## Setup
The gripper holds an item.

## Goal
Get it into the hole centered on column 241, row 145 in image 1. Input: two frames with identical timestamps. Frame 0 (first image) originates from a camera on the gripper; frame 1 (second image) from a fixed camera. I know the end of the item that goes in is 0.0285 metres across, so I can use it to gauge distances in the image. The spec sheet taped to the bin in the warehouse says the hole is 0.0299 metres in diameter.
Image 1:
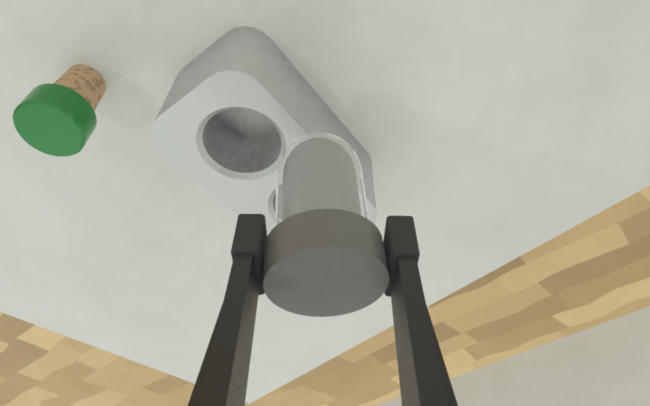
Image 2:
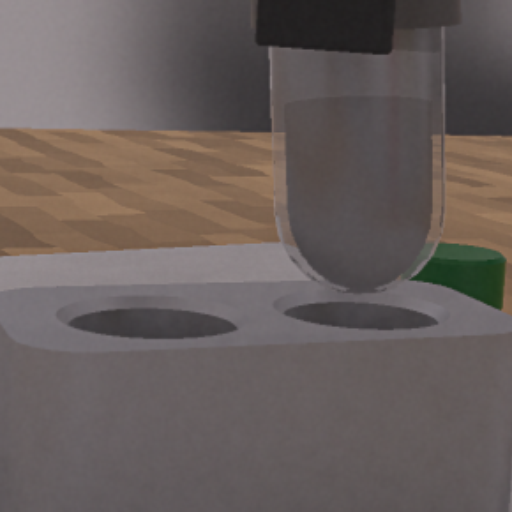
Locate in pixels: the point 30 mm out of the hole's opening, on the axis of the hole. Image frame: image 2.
[371, 152]
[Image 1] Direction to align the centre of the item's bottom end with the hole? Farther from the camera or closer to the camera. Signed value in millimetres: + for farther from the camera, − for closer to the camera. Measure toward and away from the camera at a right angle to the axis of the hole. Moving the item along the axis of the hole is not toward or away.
11.2
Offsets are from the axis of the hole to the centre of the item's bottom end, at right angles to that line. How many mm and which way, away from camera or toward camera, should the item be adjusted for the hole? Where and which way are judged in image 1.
11.2 mm away from the camera.
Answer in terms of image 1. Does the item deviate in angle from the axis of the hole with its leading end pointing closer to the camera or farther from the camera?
Closer
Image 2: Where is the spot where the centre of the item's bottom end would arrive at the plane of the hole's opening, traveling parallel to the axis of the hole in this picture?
[358, 346]
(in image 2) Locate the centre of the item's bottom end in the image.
[361, 291]
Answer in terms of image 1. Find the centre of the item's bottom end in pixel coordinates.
[317, 147]
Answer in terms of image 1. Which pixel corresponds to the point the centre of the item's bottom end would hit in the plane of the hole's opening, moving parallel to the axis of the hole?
[318, 132]
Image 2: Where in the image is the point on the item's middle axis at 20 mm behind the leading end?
[359, 173]
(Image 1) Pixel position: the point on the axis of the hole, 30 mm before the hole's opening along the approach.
[228, 199]
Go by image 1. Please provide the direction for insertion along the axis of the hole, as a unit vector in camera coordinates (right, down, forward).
[0.01, -0.68, 0.73]
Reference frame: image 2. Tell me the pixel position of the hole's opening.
[361, 308]
